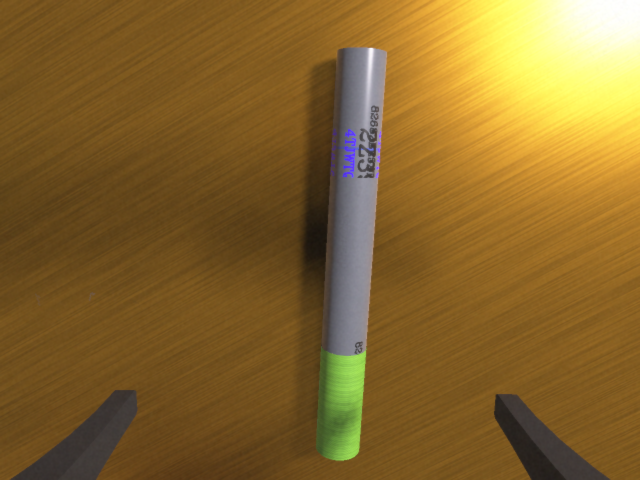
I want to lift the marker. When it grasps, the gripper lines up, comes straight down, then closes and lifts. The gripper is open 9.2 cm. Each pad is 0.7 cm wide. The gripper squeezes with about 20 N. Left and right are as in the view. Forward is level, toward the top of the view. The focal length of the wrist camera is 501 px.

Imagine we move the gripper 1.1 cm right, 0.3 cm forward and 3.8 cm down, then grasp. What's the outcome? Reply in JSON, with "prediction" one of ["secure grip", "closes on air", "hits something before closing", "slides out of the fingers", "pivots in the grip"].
{"prediction": "closes on air"}

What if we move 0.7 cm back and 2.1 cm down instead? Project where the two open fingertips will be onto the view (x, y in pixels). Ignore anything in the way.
(163, 386) and (469, 389)

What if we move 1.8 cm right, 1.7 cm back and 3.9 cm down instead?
(234, 387) and (504, 390)

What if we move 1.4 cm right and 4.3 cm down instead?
(224, 336) and (494, 339)
